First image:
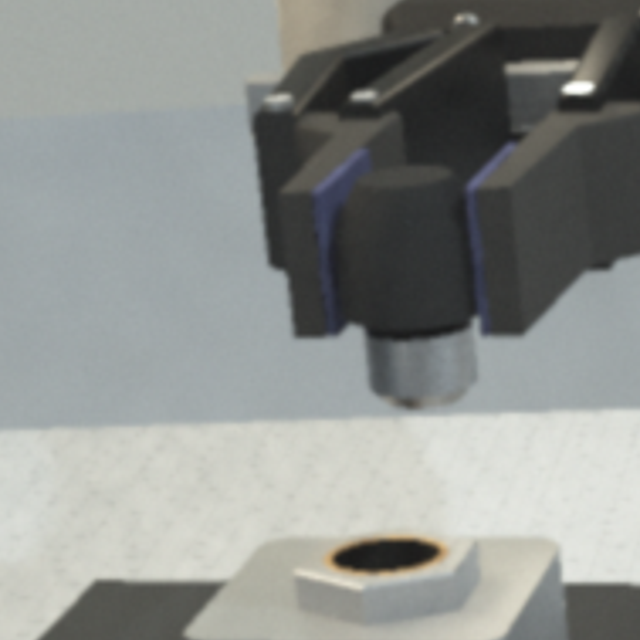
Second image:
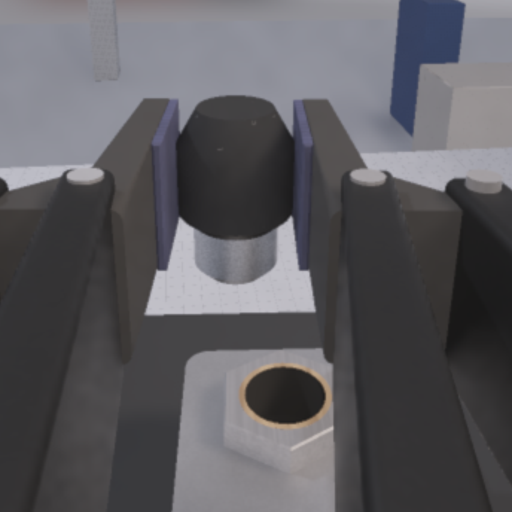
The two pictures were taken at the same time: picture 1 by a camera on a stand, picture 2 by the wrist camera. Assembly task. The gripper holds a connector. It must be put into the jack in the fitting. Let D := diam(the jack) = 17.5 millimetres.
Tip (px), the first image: (425, 398)
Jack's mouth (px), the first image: (386, 555)
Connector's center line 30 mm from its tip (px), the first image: (407, 209)
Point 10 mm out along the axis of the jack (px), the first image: (380, 495)
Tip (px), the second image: (236, 268)
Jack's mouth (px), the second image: (285, 394)
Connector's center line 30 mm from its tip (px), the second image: (235, 132)
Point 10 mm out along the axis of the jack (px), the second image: (286, 356)
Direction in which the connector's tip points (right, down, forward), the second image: [-0.01, 0.93, 0.37]
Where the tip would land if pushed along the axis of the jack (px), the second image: (236, 375)
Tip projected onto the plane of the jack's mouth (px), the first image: (440, 568)

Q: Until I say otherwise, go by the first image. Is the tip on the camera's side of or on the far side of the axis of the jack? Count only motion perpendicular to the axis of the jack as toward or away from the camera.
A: Camera's side

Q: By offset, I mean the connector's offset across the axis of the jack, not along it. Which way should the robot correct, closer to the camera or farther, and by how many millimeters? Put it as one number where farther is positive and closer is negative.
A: +8.8 mm

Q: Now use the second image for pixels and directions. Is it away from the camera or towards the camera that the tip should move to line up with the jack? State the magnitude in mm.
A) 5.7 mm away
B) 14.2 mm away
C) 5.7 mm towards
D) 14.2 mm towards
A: C

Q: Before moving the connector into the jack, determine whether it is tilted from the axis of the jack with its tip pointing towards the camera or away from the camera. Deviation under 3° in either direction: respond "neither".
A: neither
